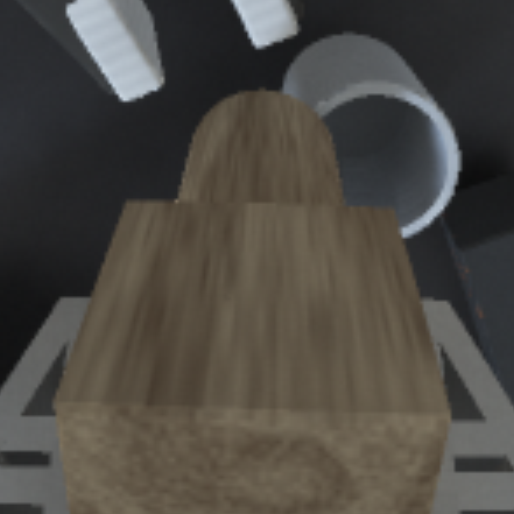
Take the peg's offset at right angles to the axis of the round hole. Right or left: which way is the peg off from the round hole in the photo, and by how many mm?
Left, 16.0 mm

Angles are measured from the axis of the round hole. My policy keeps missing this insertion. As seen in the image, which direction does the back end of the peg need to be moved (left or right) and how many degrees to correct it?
Right, 2 degrees

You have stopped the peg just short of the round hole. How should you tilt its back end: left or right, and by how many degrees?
Right, 2°

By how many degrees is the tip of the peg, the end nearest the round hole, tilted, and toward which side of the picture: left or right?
2° to the right

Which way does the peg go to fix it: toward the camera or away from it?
Away from the camera, 5.5 mm.
